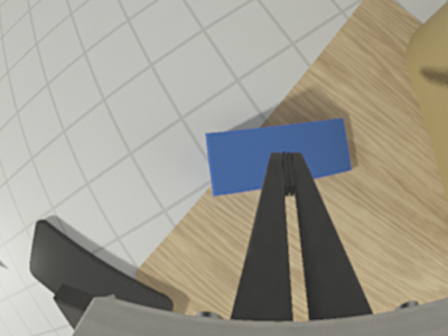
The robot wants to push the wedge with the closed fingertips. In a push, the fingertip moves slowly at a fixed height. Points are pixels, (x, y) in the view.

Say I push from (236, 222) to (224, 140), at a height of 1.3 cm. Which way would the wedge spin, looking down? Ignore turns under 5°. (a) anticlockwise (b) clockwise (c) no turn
b
